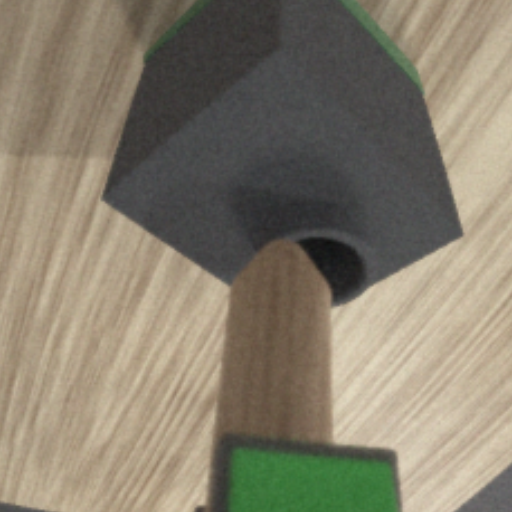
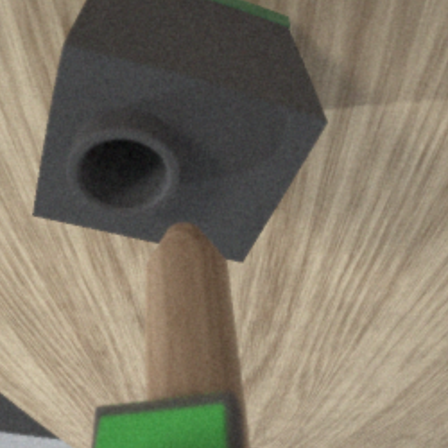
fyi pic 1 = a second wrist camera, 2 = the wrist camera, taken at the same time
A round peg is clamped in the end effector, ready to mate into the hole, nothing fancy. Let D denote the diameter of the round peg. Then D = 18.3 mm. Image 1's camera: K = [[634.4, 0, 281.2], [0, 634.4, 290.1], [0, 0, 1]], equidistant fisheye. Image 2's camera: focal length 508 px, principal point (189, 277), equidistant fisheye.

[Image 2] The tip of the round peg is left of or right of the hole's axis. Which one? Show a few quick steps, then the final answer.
Tip at (183, 234), hole at (123, 177)
Gap along the axis ≈ 9.3 mm
Pushed straight in, it lands at (184, 208)
Its miss has a component of 62.9 px right
Scale that way ≈ 4.16 px/mm
Offset = 62.9 / 4.16 = 15.1 mm
So: Right
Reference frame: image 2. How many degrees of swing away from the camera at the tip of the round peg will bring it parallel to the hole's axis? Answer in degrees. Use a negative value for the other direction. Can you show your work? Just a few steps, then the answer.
Tip at (183, 234)
30 mm back along its center line: (191, 345)
If it were straight, that would be at (183, 343)
The difference has a component of 1.9 px farther from the camera
At about 2.75 px/mm, that's 1.9 / 2.75 = 0.7 mm
Its back end leans asin(0.7 / 30) = 1° that way, so its tip points closer to the camera
So: 1
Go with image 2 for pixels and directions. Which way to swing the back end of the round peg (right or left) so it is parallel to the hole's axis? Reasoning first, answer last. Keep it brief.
Tip at (183, 234)
30 mm back along its center line: (191, 345)
If it were straight, that would be at (183, 343)
The difference has a component of 8.7 px right
At about 5.06 px/mm, that's 8.7 / 5.06 = 1.7 mm
Its back end leans asin(1.7 / 30) = 3° that way, so its tip points left
So: Left
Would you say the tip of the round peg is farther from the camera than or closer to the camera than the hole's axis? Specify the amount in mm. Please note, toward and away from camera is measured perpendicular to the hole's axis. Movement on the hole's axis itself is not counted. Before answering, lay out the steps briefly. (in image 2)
Image 2: tip at (183, 234), hole at (123, 177)
Image 1: tip at (282, 254), hole at (316, 272)
Let g be the gap along the axis, d the offset away from image 2's camera, and s the offset to the right in image 2
s ≈ 15.1 mm
In image 2 it looks 11.2 mm out along the axis: 0.63 g + 0.77 d - 0.08 s = 11.2
In image 1 it looks -3.7 mm out along the axis: 0.75 g - 0.51 d - 0.42 s = -3.7
Solving: g = 9.3 mm, d = 8.5 mm
So: Farther, 8.5 mm
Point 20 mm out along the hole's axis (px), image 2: (114, 237)
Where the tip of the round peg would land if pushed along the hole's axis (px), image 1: (282, 221)
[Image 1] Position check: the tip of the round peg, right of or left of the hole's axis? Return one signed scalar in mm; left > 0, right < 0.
6.9
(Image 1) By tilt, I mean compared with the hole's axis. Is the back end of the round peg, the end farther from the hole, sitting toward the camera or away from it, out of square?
Toward the camera
